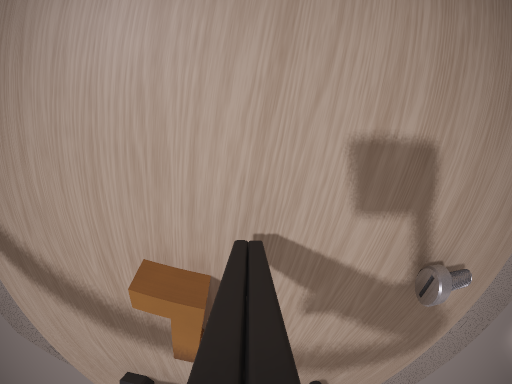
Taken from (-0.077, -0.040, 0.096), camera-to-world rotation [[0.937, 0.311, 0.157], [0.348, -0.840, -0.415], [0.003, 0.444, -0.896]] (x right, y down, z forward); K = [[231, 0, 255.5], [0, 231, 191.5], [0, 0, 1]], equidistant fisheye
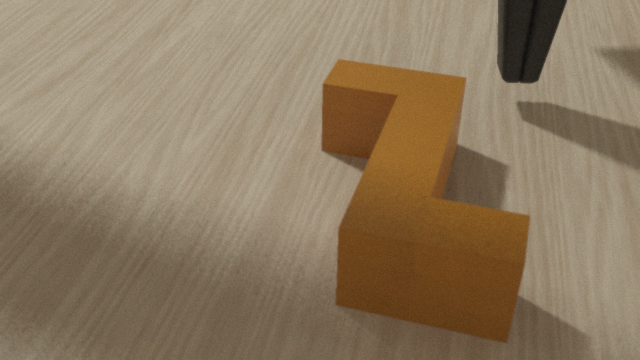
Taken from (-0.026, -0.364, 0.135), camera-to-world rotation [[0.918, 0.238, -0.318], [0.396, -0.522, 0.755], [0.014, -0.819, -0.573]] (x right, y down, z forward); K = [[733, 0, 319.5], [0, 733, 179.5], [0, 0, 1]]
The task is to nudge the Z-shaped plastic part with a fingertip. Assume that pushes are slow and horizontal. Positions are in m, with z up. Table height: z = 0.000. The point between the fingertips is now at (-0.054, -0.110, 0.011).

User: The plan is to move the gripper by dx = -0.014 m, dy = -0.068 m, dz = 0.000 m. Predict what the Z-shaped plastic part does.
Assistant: It slides, and turns counterclockwise by about 15° (seen from above).

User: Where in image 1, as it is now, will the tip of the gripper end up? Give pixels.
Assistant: (195, 314)

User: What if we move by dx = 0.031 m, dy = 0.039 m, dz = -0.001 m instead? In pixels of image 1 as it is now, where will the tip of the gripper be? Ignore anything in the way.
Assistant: (344, 202)

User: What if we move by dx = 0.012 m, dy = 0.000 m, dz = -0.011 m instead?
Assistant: (271, 242)

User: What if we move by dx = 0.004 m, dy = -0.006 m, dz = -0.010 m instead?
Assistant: (252, 248)

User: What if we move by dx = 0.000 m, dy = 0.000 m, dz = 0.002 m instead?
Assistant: (248, 253)
